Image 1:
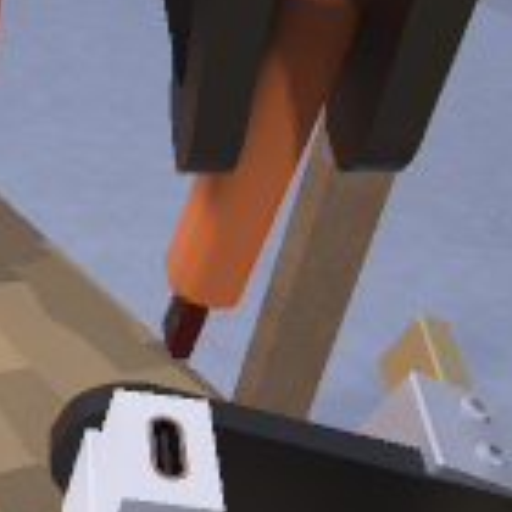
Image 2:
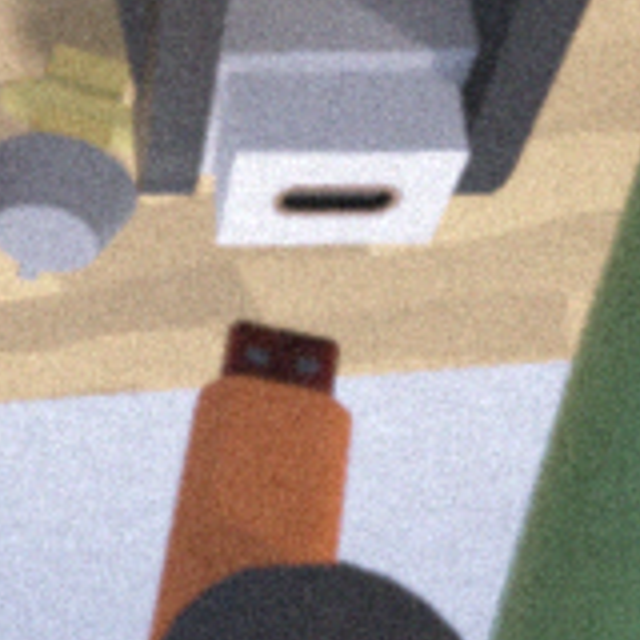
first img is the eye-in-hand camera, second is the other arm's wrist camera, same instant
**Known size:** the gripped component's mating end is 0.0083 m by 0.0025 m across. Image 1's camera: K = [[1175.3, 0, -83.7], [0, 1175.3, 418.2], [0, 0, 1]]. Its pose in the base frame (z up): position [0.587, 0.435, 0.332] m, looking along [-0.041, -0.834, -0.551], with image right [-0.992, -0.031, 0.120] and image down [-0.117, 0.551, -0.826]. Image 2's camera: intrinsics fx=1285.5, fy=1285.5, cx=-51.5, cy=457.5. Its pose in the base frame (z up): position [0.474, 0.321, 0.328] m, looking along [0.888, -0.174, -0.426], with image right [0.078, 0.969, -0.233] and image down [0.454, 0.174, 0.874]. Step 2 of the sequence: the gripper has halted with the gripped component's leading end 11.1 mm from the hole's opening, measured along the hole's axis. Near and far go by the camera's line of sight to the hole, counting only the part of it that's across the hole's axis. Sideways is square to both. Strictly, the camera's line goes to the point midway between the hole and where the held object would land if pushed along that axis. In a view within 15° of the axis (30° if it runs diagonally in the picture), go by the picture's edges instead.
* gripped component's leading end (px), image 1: (174, 342)
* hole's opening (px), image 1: (167, 447)
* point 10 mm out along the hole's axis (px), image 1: (192, 381)
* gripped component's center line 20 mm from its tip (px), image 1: (246, 165)
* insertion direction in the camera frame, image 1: [-0.11, 0.70, 0.71]
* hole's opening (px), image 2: (336, 200)
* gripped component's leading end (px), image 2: (284, 336)
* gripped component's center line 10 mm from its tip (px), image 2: (266, 445)
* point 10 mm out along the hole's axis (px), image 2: (350, 310)
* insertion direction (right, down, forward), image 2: [0.04, -0.89, 0.45]
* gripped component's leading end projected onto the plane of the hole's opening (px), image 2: (272, 215)
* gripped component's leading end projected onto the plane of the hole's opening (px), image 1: (148, 416)
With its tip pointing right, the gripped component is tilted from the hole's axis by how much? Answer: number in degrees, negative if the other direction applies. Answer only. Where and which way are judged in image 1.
-2
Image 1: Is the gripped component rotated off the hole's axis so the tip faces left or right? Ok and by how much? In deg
2° left
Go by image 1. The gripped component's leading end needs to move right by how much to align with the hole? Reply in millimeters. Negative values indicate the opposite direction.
3
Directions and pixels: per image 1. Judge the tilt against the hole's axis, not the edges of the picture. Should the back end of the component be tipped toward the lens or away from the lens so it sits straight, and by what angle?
Toward the lens, 14°
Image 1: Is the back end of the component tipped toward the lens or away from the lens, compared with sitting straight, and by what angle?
Away from the lens, 14°
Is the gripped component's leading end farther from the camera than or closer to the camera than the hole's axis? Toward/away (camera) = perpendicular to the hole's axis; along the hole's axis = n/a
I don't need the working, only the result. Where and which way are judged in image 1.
farther
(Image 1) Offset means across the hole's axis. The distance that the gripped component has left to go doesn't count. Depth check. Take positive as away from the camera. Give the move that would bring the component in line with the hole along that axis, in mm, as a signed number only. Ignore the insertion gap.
-4
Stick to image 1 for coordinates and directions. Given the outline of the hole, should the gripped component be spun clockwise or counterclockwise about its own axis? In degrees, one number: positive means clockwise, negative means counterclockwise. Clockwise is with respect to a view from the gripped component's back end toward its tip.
-3
